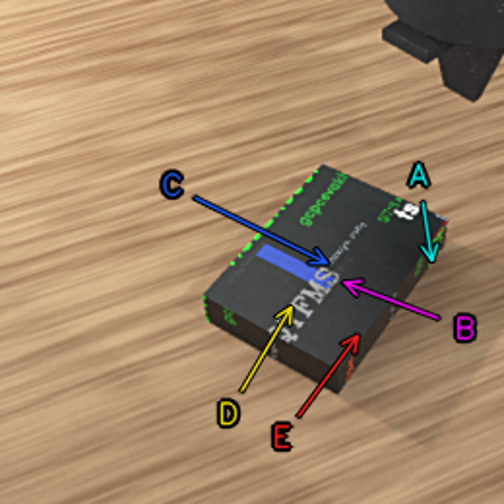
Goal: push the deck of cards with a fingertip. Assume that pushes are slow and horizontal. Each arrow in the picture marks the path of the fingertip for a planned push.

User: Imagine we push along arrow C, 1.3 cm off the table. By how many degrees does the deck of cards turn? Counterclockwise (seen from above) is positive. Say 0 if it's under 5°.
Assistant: 0
